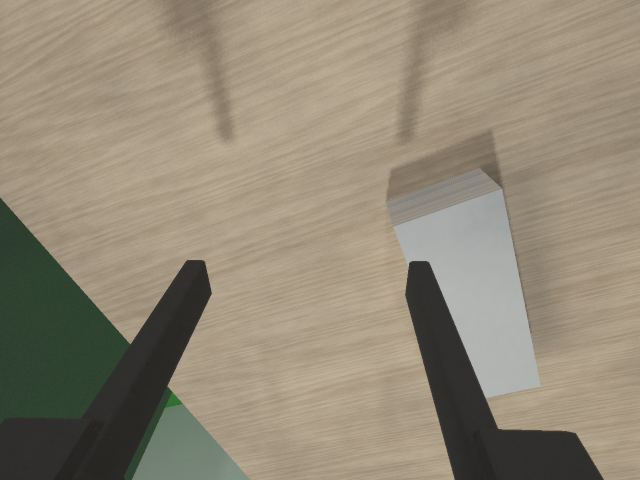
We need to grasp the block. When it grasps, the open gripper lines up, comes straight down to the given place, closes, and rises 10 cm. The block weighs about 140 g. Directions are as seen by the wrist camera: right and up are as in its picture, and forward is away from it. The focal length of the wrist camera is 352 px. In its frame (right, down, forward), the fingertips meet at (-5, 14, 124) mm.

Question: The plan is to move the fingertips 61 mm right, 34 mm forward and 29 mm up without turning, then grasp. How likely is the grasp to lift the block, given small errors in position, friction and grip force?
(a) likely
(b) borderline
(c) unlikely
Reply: b

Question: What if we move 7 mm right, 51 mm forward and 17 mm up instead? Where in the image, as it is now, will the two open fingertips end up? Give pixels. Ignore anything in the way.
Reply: (254, 233) and (395, 233)

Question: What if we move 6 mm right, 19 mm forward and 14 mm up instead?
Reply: (236, 239) and (408, 240)
